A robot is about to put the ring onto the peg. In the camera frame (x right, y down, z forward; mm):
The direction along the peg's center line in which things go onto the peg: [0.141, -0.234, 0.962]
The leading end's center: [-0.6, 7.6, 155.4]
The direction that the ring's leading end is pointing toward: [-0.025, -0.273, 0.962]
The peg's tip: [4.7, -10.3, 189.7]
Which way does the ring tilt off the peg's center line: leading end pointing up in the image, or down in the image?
Up

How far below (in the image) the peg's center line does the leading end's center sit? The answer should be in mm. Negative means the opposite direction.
9.3

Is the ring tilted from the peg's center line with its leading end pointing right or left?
Left
